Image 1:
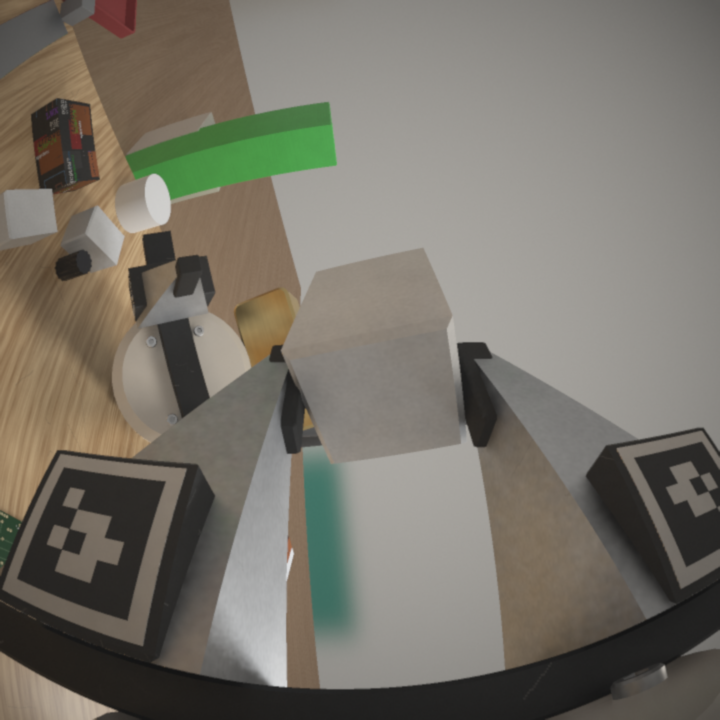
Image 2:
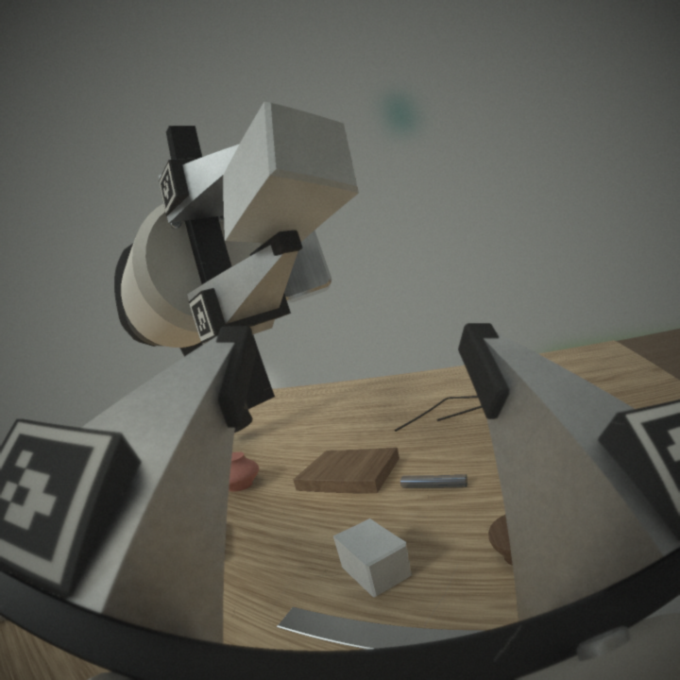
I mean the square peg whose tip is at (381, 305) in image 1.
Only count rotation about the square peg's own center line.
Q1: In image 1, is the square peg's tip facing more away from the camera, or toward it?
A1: away
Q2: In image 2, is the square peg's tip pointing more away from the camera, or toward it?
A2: toward
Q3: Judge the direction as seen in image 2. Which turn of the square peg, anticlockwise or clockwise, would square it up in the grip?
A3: anticlockwise
